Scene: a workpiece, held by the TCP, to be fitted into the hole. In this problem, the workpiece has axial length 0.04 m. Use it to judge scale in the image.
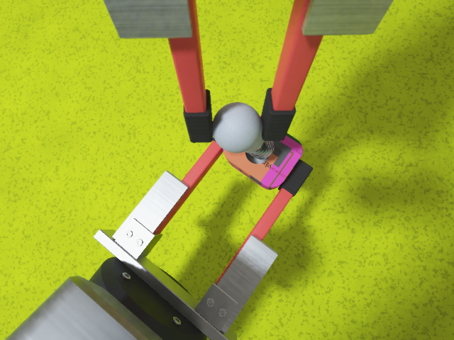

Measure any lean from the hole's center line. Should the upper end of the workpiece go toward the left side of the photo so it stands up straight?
No
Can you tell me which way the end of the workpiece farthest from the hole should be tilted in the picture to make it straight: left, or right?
Right
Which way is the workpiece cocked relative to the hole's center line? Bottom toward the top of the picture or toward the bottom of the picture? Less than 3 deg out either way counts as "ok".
down
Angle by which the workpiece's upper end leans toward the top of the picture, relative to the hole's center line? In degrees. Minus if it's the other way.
+7
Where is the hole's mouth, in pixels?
(257, 152)
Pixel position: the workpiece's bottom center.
(263, 147)
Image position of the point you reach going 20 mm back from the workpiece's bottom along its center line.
(246, 135)
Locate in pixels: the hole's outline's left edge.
(245, 152)
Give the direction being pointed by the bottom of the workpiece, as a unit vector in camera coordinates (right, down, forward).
[0.53, 0.24, 0.81]
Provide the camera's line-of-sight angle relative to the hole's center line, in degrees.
12 deg
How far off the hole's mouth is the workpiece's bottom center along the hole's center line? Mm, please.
Can't tell exactly from nearly end-on: probably 0 to 12 mm. A look from the side would help.
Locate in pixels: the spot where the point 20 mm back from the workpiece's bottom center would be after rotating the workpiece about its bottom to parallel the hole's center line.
(264, 138)
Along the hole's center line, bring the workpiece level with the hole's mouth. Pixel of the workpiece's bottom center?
(262, 151)
